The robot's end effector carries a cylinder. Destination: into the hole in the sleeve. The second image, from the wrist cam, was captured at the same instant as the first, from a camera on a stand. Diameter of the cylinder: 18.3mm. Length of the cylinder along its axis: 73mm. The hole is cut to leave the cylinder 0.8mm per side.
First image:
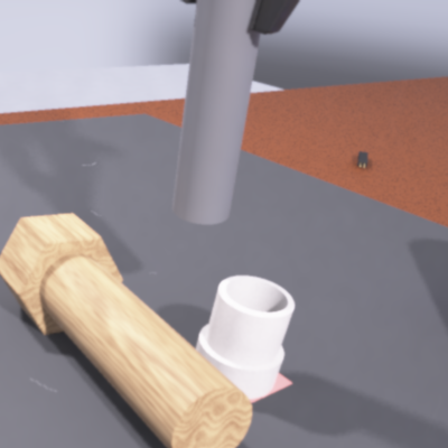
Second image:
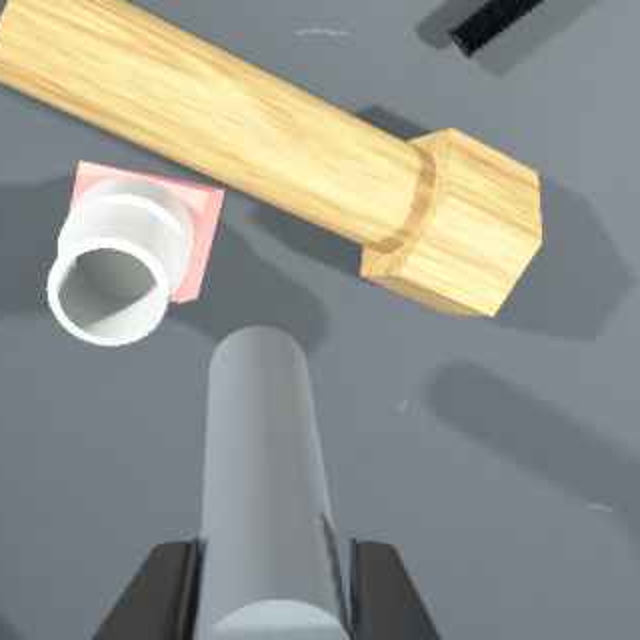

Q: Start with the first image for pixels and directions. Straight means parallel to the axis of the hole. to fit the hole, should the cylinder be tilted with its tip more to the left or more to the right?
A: left
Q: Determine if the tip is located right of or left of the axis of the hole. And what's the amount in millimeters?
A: left, 23.7 mm
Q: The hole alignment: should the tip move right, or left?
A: right
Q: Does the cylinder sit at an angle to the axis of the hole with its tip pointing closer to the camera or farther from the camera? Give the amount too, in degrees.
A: farther, 3 degrees
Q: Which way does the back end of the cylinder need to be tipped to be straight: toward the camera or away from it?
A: The back end needs to be tipped away from the camera.
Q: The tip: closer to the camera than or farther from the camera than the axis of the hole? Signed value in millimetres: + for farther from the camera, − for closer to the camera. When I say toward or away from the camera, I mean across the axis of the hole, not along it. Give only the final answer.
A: 20.2
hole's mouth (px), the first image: (256, 295)
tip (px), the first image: (200, 210)
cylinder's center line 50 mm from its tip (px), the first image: (225, 42)
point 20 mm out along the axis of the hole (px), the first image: (275, 235)
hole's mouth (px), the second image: (108, 293)
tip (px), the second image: (258, 370)
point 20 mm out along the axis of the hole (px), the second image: (88, 345)
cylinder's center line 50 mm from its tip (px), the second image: (267, 538)
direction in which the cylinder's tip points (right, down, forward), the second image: [-0.11, -0.27, 0.96]
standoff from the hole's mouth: 13.1 mm
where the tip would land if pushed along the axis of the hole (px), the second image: (260, 335)
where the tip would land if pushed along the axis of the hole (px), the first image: (191, 248)
